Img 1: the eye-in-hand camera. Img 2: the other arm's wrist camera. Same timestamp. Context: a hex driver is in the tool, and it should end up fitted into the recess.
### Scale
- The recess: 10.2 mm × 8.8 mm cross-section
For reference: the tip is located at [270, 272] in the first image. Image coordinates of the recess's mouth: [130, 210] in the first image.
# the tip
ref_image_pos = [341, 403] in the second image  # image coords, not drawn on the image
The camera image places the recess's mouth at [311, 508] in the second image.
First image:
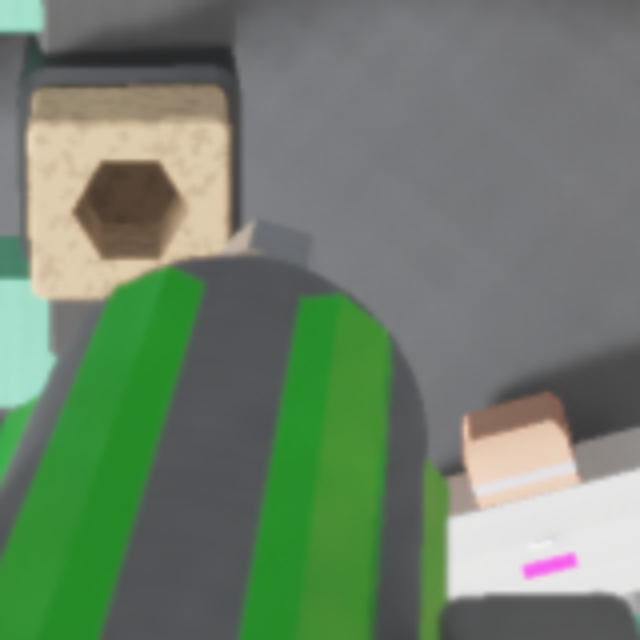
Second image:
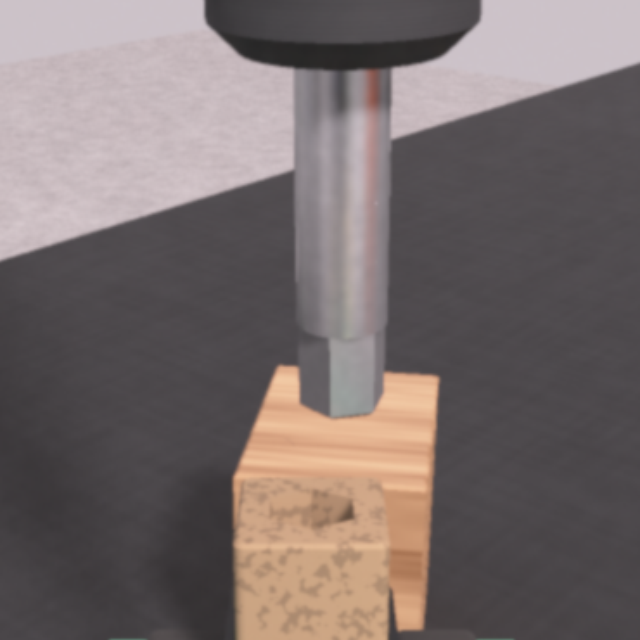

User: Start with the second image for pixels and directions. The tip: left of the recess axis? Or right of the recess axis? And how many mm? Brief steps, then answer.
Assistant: Tip at [341, 403], recess at [311, 508]
Gap along the axis ≈ 7.6 mm
Pushed straight in, it lands at [341, 465]
Its miss has a component of 29.4 px right
Scale that way ≈ 9.12 px/mm
Offset = 29.4 / 9.12 = 3.2 mm
Answer: right, 3.2 mm

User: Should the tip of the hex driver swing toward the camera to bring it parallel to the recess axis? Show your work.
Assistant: Tip at [341, 403]
30 mm back along its center line: [342, 138]
If it were straight, that would be at [344, 131]
The difference has a component of 4.6 px toward the camera
At about 1.4 px/mm, that's 4.6 / 1.4 = 3.3 mm
Its tail end leans asin(3.3 / 30) = 6° that way, so its tip points away from the camera
Answer: yes

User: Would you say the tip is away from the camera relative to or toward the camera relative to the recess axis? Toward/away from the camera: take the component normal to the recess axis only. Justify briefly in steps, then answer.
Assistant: The second image: tip at [341, 403], recess at [311, 508]
The first image: tip at [270, 272], recess at [130, 210]
Let g be the gap along the axis, d the offset away from the second image's camera, and s the offset to the right in the second image
s ≈ 3.2 mm
In the second image it looks 11.8 mm out along the axis: 0.9 g + 0.43 d - 0.01 s = 11.8
In the first image it looks 11.5 mm across the axis (right is positive): 1.0 d = 11.5
Solving: g = 7.7 mm, d = 11.5 mm
Answer: away

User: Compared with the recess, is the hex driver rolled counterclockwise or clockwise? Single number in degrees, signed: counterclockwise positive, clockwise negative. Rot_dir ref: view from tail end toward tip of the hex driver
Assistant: -16
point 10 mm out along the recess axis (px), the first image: [130, 242]
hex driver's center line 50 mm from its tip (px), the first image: [222, 483]
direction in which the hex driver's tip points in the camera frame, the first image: [0.09, -0.22, 0.97]
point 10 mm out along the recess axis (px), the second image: [311, 419]
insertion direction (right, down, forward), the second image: [0.00, 0.94, 0.34]
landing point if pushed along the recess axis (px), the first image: [265, 246]
